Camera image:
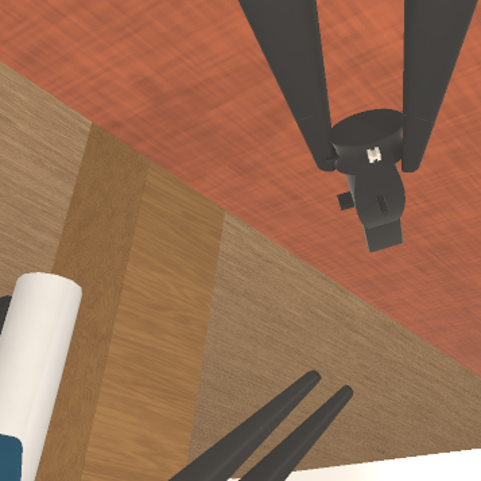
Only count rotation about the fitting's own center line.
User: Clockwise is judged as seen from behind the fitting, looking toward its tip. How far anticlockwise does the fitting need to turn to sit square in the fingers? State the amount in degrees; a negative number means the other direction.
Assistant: -17
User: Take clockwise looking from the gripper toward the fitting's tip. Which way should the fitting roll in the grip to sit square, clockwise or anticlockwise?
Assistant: clockwise
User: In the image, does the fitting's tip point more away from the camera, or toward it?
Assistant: away
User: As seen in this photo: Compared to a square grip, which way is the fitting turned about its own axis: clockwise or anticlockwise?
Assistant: anticlockwise
